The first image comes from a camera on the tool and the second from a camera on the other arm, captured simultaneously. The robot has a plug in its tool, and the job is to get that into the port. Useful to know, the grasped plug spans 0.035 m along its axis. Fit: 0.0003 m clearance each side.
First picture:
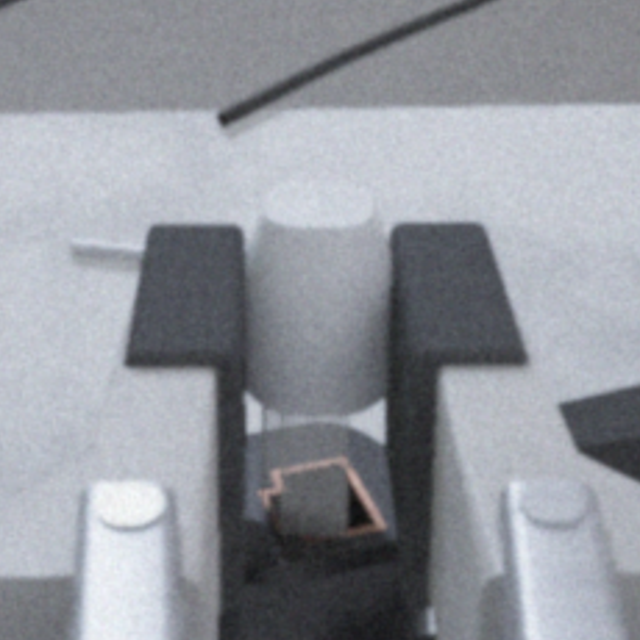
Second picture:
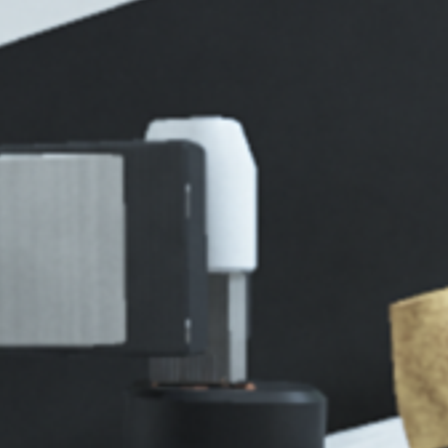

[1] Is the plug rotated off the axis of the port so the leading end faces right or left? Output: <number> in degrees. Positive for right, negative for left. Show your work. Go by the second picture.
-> Leading end at [197, 381]
30 mm back along its center line: [195, 159]
If it were straight, that would be at [203, 160]
The difference has a component of 7.9 px left
At about 7.42 px/mm, that's 7.9 / 7.42 = 1.1 mm
Its back end leans asin(1.1 / 30) = 2° that way, so its leading end points right
Final answer: 2
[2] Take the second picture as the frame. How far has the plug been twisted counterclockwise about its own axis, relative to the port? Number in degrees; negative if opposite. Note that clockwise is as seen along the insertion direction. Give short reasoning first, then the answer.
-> Across its leading end, its midline runs from [157, 380] to [238, 382]
Matched to the port, that would run from [154, 382] to [239, 381]
So it's rolled about 20° clockwise
Final answer: -20
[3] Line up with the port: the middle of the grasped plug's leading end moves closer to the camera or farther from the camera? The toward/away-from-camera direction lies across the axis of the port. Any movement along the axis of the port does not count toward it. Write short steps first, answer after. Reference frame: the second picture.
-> The second picture: leading end at [197, 381], port at [203, 385]
The first picture: leading end at [315, 502], port at [326, 499]
Let g be the gap along the axis, d the offset away from the second picture's camera, and s the offset to the right in the second picture
s ≈ -0.8 mm
In the second picture it looks 0.5 mm out along the axis: 1.0 g + 0.07 d = 0.5
In the first picture it looks -1.1 mm across the axis (right is positive): -0.96 d - 0.28 s = -1.1
Solving: g = 0.4 mm, d = 1.4 mm
Final answer: Closer
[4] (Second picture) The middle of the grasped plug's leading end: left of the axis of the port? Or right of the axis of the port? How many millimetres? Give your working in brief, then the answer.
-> Leading end at [197, 381], port at [203, 385]
Gap along the axis ≈ 0.4 mm
Pushed straight in, it lands at [197, 384]
Its miss has a component of 6.1 px left
Scale that way ≈ 7.36 px/mm
Offset = 6.1 / 7.36 = 0.8 mm
Final answer: 0.8 mm left
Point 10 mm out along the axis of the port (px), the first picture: [324, 416]
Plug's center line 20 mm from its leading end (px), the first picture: [317, 335]
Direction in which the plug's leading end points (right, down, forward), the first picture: [0.00, 0.95, 0.31]
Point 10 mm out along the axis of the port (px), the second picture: [205, 311]
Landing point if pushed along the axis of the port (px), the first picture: [315, 505]
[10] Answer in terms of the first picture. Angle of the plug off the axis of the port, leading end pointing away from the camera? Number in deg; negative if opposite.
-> 2
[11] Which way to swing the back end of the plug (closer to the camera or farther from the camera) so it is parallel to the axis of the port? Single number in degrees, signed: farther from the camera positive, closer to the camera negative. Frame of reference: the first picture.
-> 2
